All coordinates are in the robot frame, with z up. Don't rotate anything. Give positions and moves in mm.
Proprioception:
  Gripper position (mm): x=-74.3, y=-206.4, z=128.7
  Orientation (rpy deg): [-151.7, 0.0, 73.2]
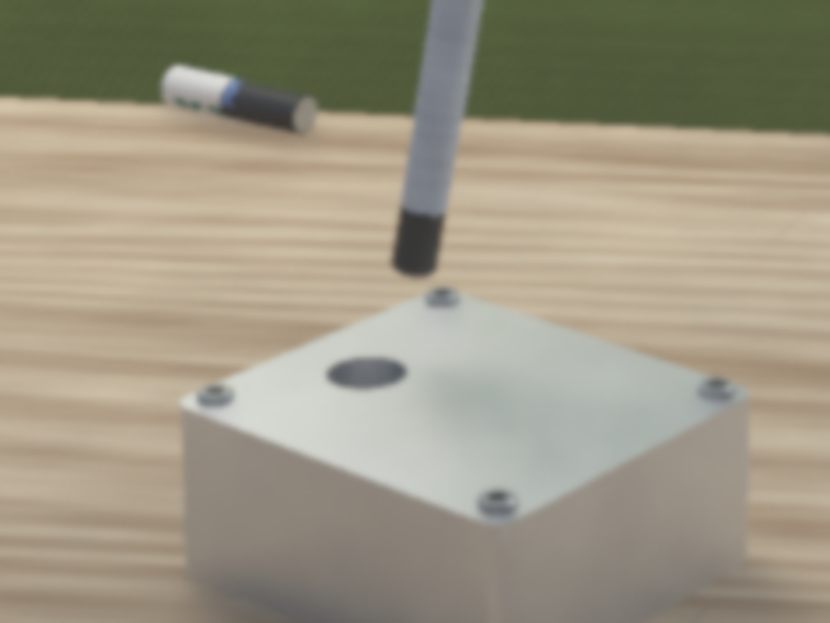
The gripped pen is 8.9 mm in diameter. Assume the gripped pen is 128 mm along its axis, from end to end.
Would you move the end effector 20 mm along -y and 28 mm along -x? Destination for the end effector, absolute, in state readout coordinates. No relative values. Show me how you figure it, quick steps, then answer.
Now at x=-74.3, y=-206.4, z=128.7
Move by x=-28.0, y=-20.0, z=0.0
x: -74.3 - 28.0 = -102.3
y: -206.4 - 20.0 = -226.4
z: 128.7 + 0.0 = 128.7
Final answer: x=-102.3, y=-226.4, z=128.7
